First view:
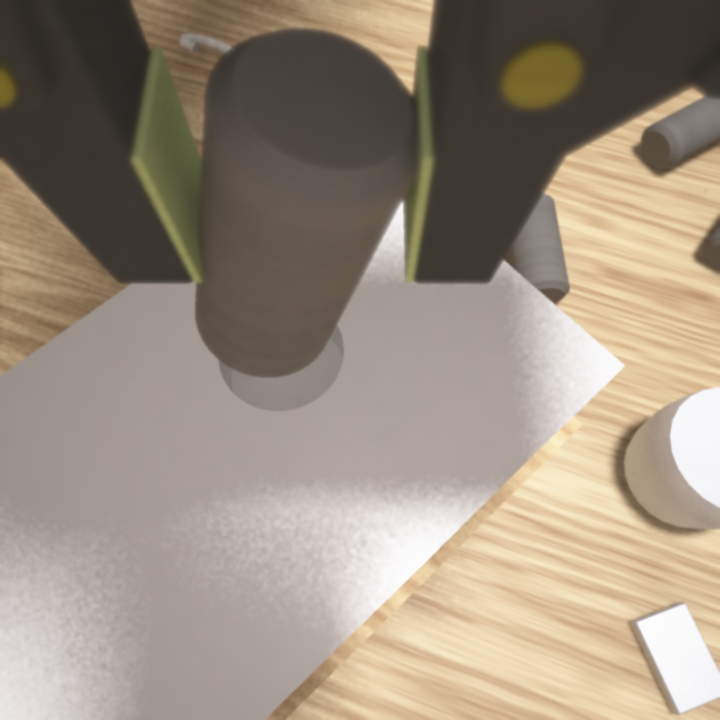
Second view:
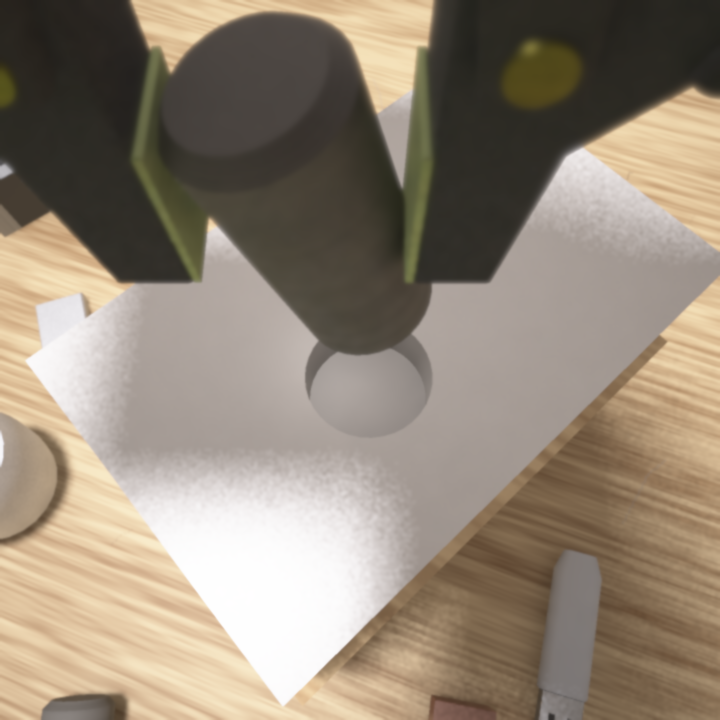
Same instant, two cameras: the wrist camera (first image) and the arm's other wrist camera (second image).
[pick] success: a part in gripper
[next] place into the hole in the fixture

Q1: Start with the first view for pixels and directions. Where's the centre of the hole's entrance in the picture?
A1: (281,350)

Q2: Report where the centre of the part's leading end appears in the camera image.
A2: (263,320)

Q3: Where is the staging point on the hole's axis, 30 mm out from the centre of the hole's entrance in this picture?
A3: (252,260)

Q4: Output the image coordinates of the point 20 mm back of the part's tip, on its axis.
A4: (285,241)

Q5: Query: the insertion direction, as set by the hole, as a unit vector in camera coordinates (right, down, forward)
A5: [0.00, 0.38, 0.93]

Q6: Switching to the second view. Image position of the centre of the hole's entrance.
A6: (368,375)

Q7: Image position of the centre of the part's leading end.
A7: (368,298)

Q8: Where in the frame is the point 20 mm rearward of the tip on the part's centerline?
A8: (324,222)

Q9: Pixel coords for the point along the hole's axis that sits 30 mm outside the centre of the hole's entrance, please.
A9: (371,291)

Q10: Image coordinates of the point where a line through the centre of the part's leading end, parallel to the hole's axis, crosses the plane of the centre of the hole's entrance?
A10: (367,353)

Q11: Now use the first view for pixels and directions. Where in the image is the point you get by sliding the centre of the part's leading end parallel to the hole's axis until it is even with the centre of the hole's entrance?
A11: (281,372)

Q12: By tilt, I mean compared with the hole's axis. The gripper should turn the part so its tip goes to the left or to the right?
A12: So the tip goes to the right.

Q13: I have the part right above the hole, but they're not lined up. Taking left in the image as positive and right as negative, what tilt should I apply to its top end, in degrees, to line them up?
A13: 15°

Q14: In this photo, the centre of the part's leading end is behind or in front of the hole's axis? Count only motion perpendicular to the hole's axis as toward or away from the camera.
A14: in front
